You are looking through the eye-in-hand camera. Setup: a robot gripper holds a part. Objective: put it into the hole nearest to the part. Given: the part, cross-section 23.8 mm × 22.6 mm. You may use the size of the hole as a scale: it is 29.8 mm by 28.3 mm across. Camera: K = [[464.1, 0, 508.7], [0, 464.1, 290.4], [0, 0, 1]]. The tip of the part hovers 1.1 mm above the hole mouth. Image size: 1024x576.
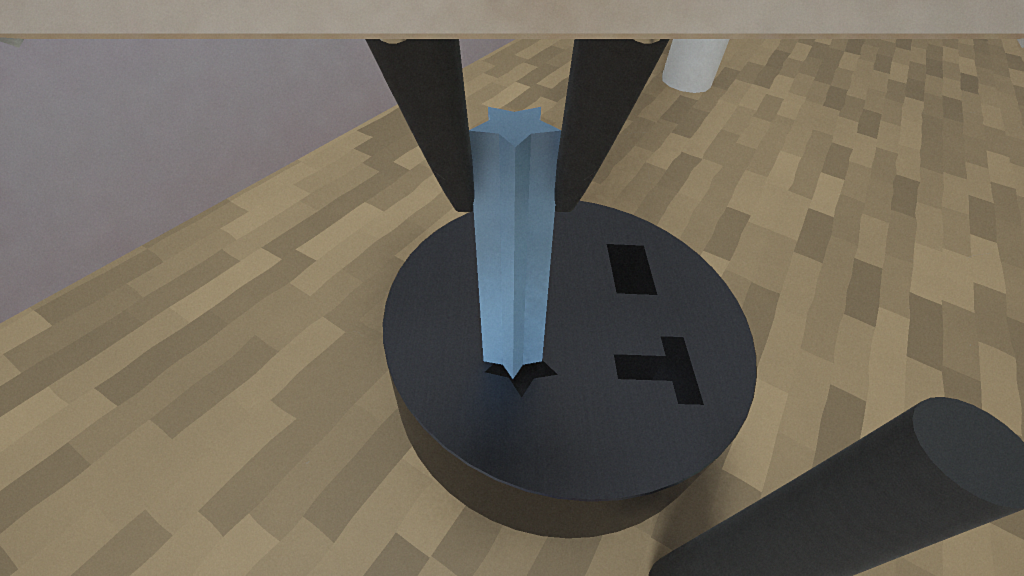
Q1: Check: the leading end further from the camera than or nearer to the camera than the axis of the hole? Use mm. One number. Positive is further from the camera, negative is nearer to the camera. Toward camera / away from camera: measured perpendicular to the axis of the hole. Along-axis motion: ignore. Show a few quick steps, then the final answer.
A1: Leading end at (512, 353), hole at (521, 363)
Gap along the axis ≈ 1.1 mm
Pushed straight in, it lands at (512, 355)
Its miss has a component of 6.9 px further from the camera
Scale that way ≈ 2.05 px/mm
Offset = 6.9 / 2.05 = 3.4 mm
Answer: 3.4

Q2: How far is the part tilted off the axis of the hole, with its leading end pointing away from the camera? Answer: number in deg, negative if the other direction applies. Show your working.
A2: If it were straight, the part would be seen about 34° from end-on
It's seen about 37° from end-on
Its back end leans 37 - 34 = 3° further from the camera, so its leading end points nearer to the camera
Answer: -3
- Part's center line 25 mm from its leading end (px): (513, 313)
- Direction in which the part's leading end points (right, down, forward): [0.00, 0.70, 0.71]
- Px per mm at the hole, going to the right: 2.4
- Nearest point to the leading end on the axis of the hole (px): (521, 361)
